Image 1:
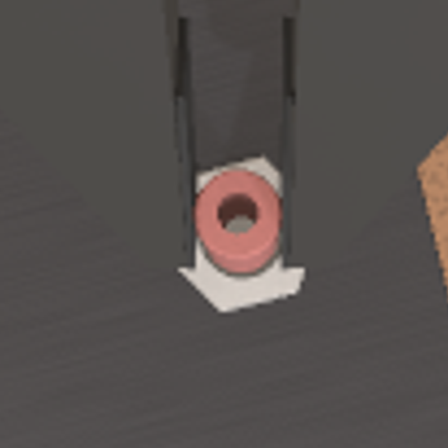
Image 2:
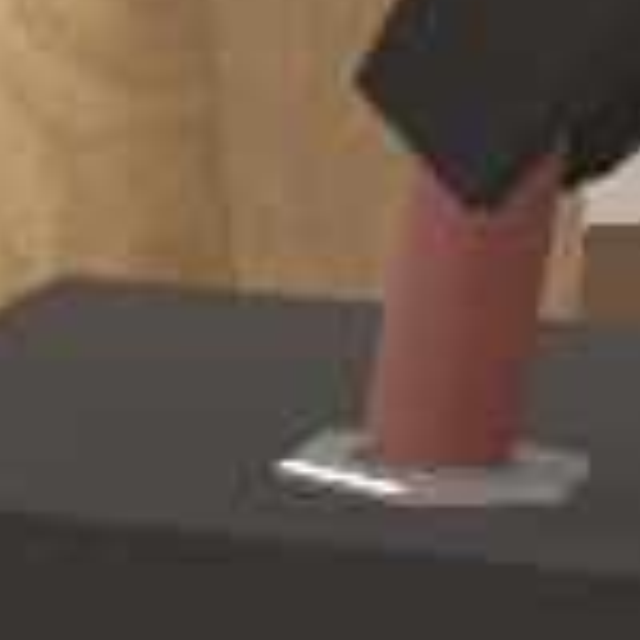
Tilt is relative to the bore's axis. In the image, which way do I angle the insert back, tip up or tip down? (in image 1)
Tip up
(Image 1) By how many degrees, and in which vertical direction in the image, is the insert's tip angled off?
8° down
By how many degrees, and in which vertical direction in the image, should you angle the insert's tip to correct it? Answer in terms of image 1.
8° up
